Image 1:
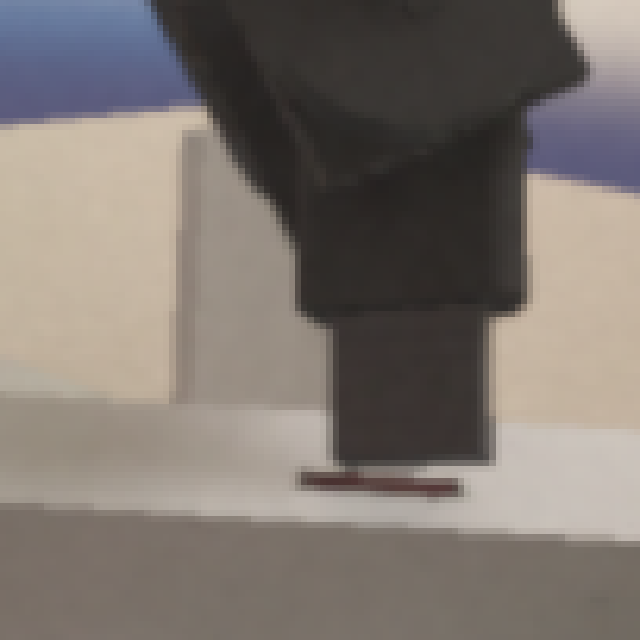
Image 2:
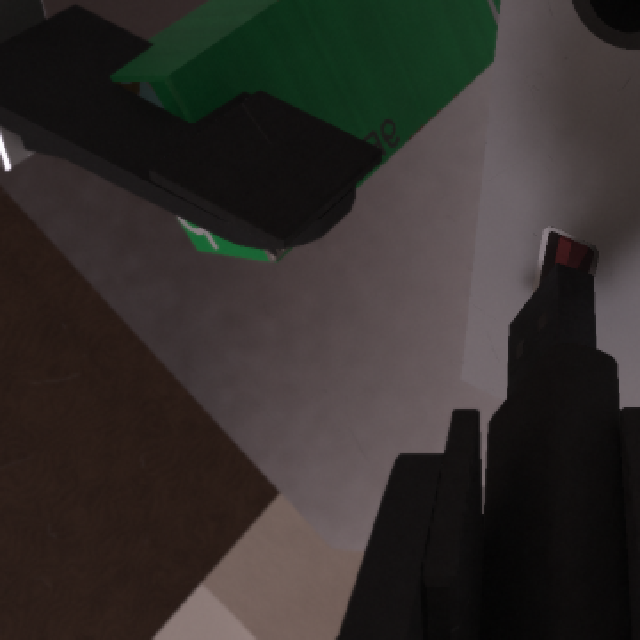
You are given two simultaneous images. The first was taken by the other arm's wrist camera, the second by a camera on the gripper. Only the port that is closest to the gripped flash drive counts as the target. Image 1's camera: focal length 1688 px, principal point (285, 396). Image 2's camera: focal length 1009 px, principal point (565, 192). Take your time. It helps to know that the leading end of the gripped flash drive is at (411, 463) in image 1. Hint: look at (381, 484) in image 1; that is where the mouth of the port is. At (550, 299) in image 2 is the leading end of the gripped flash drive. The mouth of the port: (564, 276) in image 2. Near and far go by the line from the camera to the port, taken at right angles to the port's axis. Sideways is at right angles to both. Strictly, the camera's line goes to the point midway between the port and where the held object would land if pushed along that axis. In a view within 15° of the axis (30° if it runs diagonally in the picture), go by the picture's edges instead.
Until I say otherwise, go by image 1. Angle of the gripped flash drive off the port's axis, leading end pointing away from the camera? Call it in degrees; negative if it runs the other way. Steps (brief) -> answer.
If it were straight, the gripped flash drive would be seen about 75° from end-on
It's seen about 100° from end-on
Its tail end leans 100 - 75 = 25° away from the camera, so its leading end points toward the camera
Final answer: -25
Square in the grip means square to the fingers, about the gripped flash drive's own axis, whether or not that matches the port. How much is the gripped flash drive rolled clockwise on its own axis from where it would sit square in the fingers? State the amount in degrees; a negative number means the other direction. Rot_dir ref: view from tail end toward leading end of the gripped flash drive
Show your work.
Across its leading end, its midline runs from (336, 466) to (489, 460)
Square in the fingers, that would run from (334, 460) to (488, 466)
So it's rolled about 27° clockwise
Final answer: 27
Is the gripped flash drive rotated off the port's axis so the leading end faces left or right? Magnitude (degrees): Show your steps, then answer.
Leading end at (411, 463)
20 mm back along its center line: (411, 215)
If it were straight, that would be at (432, 204)
The difference has a component of 19.6 px left
At about 13.14 px/mm, that's 19.6 / 13.14 = 1.5 mm
Its tail end leans asin(1.5 / 20) = 4° that way, so its leading end points right
Final answer: Right, 4 deg
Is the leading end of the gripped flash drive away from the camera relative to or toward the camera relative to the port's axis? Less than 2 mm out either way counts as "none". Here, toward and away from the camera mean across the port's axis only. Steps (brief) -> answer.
Image 1: leading end at (411, 463), port at (381, 484)
Image 2: leading end at (550, 299), port at (564, 276)
Let g be the gap along the axis, d the offset away from image 1's camera, and s the offset to the right in image 1
s ≈ 2.2 mm
In image 1 it looks 1.8 mm out along the axis: 0.96 g + 0.27 d = 1.8
In image 2 it looks 0.0 mm across the axis (right is positive): 0.99 d + 0.14 s = 0.0
Solving: g = 2.0 mm, d = -0.3 mm
Final answer: none
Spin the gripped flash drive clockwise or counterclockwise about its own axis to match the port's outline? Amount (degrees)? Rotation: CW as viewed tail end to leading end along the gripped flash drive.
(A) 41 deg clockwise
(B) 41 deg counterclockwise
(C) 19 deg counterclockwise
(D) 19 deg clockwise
C
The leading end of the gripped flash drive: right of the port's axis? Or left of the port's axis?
Right
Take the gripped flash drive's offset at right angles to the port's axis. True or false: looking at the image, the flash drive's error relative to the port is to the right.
True
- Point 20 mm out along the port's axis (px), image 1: (400, 227)
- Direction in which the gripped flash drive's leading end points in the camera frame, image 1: [-0.01, 0.98, -0.21]
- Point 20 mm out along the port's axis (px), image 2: (477, 419)
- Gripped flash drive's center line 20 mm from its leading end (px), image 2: (550, 463)
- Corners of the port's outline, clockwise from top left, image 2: (549, 229), (595, 249), (577, 320), (536, 301)
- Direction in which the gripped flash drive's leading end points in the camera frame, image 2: [-0.01, -0.70, 0.71]
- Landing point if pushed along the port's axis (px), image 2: (557, 287)
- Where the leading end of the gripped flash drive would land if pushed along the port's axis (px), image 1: (410, 487)
